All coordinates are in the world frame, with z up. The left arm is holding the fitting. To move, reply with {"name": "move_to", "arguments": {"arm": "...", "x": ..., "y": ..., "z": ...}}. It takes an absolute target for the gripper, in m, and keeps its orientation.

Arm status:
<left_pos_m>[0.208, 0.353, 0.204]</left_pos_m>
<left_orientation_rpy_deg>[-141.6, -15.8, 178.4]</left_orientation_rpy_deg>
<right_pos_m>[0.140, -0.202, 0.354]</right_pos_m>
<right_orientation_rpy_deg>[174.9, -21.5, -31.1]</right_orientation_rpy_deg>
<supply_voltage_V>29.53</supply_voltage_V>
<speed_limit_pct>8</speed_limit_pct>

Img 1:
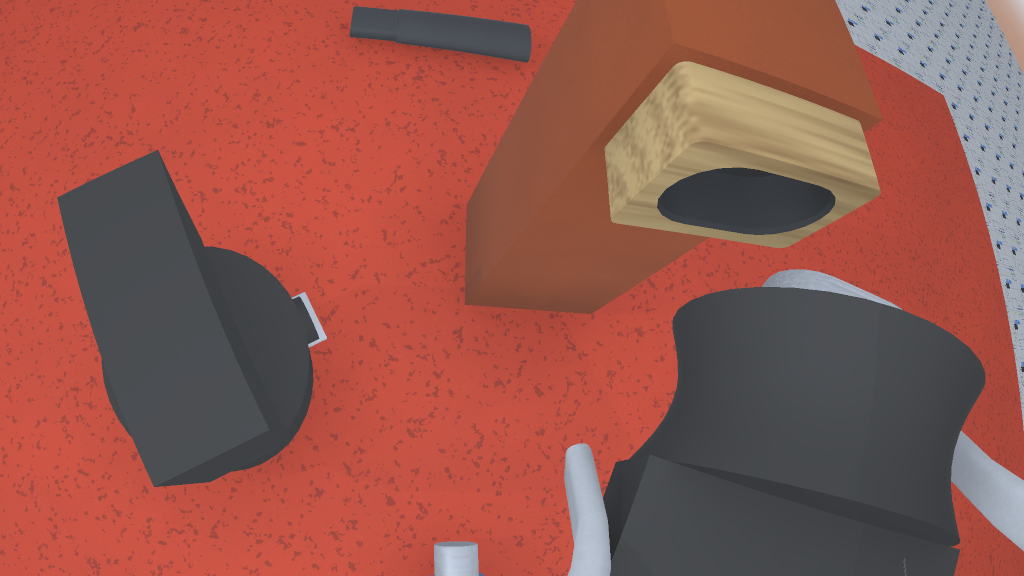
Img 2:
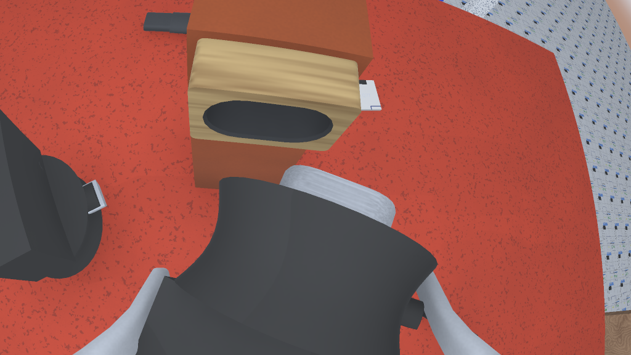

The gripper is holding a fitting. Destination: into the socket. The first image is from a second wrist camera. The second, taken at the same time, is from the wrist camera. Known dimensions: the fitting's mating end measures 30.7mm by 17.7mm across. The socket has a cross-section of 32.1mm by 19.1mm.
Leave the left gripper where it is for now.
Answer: {"name": "move_to", "arguments": {"arm": "left", "x": 0.208, "y": 0.353, "z": 0.204}}
